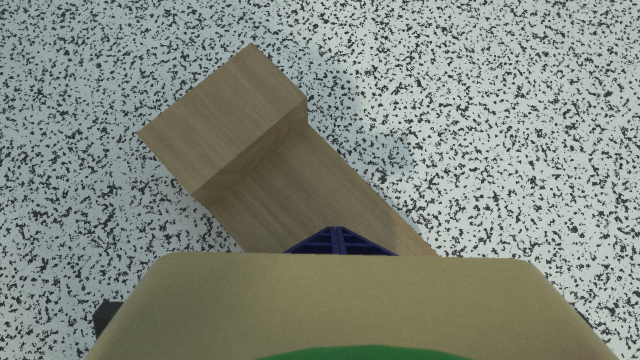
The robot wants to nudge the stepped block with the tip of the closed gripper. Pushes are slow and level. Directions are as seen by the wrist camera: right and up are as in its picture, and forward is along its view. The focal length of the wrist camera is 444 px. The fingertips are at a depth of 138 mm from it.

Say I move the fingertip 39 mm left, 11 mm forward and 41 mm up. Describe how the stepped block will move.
It slides along with almost no turn.
